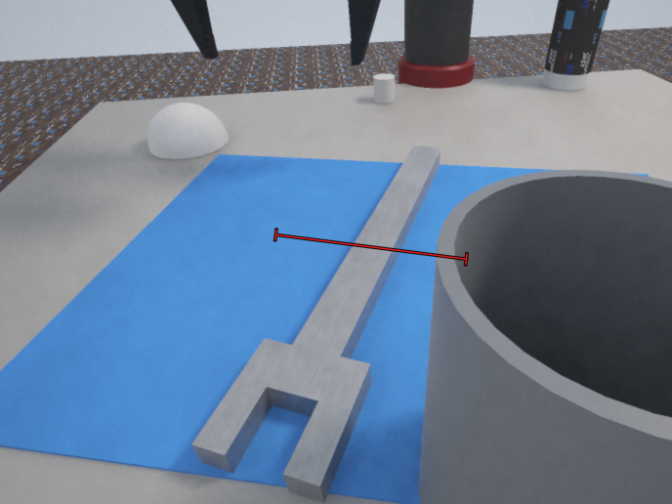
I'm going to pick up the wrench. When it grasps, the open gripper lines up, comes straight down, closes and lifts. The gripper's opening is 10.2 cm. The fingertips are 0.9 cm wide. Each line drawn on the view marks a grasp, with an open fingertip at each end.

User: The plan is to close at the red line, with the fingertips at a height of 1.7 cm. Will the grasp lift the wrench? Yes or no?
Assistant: No
